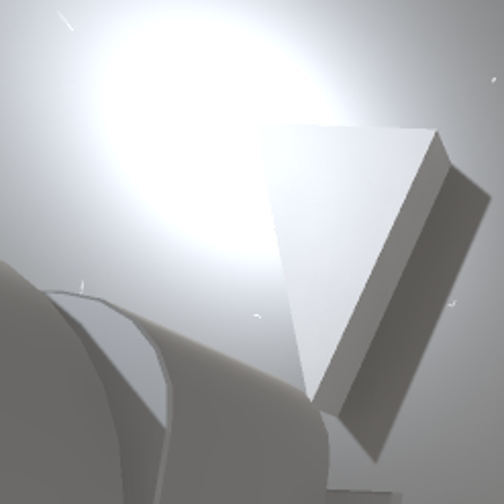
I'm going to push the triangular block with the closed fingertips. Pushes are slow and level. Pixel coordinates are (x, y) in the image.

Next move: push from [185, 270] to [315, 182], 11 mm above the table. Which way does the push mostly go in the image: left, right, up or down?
right

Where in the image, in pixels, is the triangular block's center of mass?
[346, 228]

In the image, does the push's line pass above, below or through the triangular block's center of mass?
Above it

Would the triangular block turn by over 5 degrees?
Yes.
